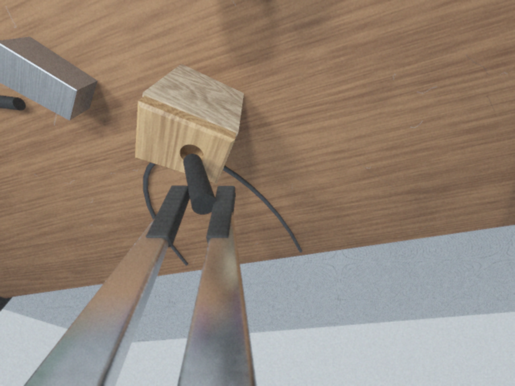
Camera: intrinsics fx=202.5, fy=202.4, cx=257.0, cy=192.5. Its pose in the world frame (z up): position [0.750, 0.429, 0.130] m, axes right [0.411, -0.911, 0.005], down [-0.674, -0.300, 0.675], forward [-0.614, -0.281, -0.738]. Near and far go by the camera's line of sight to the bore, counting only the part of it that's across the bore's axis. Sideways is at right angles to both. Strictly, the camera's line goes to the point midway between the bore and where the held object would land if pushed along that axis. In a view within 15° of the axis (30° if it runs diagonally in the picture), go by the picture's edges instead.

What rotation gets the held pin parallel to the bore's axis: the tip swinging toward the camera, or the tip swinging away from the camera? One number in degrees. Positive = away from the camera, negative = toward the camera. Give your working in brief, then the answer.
Tip at [192, 162]
30 mm back along its center line: [199, 187]
If it were straight, that would be at [178, 195]
The difference has a component of 11.7 px toward the camera
At about 1.43 px/mm, that's 11.7 / 1.43 = 8.2 mm
Its tail end leans asin(8.2 / 30) = 16° that way, so its tip points away from the camera
Final answer: -16
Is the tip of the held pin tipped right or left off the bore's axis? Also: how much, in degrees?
left, 15°
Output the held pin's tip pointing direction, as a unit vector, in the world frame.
[-0.25, 0.28, -0.93]
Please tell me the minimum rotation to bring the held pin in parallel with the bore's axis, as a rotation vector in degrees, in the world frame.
[-16, -15, 0]
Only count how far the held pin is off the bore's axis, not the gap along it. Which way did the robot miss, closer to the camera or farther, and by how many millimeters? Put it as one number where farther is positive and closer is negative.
+2.3 mm
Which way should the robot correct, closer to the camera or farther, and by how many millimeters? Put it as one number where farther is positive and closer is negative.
-2.3 mm
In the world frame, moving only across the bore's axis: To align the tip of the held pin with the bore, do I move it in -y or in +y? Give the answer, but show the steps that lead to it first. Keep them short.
Move right ≈ -2.0 mm, along [-0.10, -1.00, 0.00]
Move away from the camera ≈ -2.3 mm, along [-1.00, 0.10, 0.00]
y: -2.0 × -1.0 + -2.3 × 0.1 = 1.8 mm
Final answer: +y
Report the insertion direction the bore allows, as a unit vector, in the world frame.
[0.00, 0.00, -1.00]
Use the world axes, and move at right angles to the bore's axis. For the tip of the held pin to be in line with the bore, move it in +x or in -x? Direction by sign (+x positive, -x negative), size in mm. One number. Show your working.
Move right ≈ -2.0 mm, along [-0.10, -1.00, 0.00]
Move away from the camera ≈ -2.3 mm, along [-1.00, 0.10, 0.00]
x: -2.0 × -0.1 + -2.3 × -1.0 = 2.5 mm
Final answer: 2.5
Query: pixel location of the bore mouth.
[191, 154]
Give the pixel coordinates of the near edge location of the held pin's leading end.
[195, 154]
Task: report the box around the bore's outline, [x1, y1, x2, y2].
[179, 144, 203, 164]
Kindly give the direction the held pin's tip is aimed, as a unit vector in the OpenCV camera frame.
[-0.36, -0.54, 0.76]
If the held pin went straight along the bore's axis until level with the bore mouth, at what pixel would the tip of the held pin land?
[193, 159]
